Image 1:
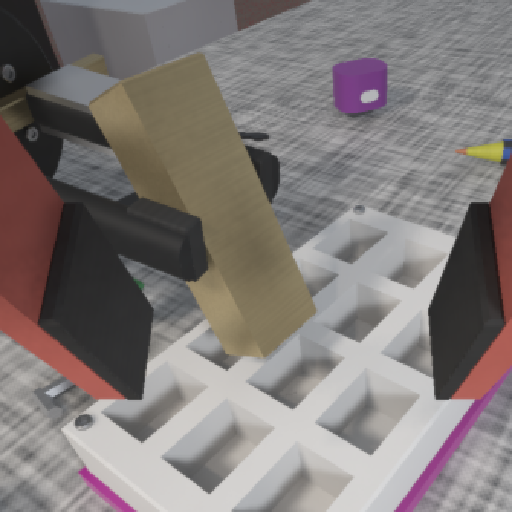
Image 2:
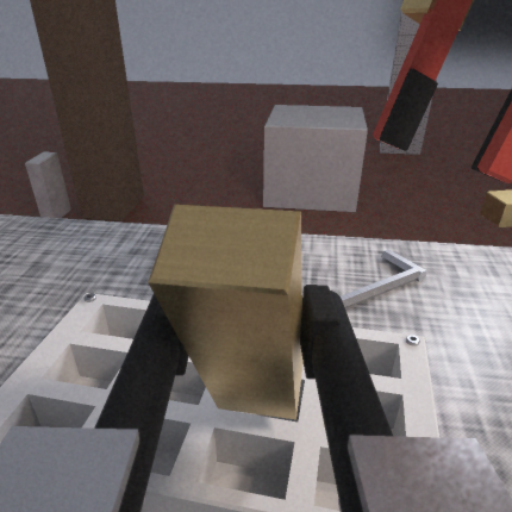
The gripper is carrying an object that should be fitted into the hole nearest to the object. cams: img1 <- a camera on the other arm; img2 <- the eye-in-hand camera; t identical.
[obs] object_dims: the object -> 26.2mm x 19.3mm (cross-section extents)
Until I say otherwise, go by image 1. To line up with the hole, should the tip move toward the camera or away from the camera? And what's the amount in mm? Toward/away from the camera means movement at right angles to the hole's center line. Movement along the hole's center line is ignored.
toward, 5.7 mm

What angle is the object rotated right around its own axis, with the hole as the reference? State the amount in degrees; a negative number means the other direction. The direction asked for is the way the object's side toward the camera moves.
+1

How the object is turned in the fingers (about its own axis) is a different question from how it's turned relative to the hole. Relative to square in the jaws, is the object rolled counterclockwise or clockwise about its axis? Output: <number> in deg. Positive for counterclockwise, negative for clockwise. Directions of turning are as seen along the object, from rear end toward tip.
-9

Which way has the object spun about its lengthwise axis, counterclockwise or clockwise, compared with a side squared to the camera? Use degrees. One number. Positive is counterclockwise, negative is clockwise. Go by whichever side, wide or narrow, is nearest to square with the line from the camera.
+34

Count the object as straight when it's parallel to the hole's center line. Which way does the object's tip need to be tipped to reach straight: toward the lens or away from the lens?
Away from the lens, by 19°.

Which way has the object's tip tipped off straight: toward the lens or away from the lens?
Toward the lens, by 19°.

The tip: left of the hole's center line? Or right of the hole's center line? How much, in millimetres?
left, 5.7 mm

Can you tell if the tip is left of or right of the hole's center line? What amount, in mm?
left, 5.7 mm

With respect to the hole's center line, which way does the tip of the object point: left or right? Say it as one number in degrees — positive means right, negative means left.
+16

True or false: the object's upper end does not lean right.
true
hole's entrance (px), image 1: x=295, y=369
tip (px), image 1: x=272, y=334
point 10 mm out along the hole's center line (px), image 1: x=292, y=348
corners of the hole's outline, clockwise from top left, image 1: x=244, y=381, x=298, y=333, x=345, y=357, x=293, y=410
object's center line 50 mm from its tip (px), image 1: x=198, y=185
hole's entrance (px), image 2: x=264, y=393
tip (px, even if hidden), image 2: x=261, y=386
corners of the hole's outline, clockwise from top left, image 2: x=234, y=368, x=305, y=379, x=298, y=422, x=220, y=409
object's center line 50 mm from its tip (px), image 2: x=243, y=316
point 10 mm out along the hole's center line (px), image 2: x=264, y=374
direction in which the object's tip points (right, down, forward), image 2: [0.11, 0.51, 0.85]
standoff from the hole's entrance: 12.0 mm
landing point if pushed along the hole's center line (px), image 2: x=260, y=410
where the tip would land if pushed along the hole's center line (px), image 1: x=277, y=360
